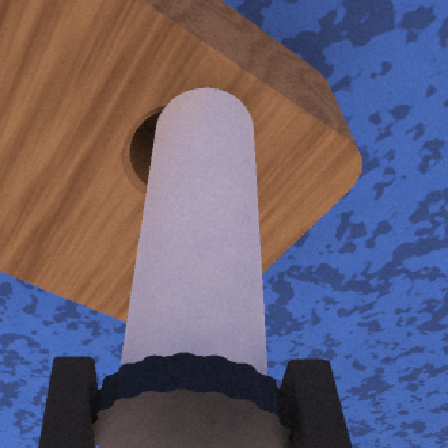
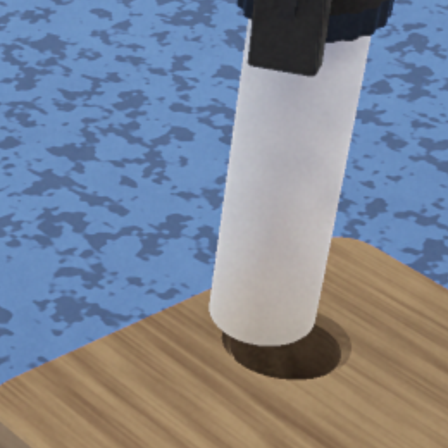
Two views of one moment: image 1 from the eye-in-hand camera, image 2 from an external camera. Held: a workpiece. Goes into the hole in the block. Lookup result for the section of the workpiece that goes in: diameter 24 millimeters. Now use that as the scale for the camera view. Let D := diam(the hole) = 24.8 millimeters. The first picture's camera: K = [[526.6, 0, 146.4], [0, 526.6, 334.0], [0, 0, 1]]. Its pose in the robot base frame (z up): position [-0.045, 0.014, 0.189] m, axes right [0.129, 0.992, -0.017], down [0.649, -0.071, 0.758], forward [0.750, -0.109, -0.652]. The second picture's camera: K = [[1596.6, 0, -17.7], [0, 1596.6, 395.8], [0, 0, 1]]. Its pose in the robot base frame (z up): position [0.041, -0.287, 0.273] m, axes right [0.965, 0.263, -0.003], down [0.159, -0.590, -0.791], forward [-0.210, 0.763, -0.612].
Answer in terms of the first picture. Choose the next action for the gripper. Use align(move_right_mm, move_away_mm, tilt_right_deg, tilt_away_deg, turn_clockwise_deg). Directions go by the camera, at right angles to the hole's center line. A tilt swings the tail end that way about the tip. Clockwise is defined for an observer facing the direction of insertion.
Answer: align(-7.3, 6.6, 5, -2, 0)
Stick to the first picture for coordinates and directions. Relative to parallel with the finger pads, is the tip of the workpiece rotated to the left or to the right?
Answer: Right
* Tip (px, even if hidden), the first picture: [204, 133]
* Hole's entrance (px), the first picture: [176, 158]
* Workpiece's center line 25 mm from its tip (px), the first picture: [201, 196]
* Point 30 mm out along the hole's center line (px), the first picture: [179, 230]
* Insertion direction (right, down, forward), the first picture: [0.02, -0.76, 0.65]
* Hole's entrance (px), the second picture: [286, 341]
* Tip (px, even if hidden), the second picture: [261, 314]
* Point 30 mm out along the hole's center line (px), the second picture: [302, 226]
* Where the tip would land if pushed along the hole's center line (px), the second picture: [261, 318]
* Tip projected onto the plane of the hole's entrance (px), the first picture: [203, 131]
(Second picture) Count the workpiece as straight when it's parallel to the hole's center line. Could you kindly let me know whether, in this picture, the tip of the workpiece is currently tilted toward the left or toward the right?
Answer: The tip is tilted toward the left.
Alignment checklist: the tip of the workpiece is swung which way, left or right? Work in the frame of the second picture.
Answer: left
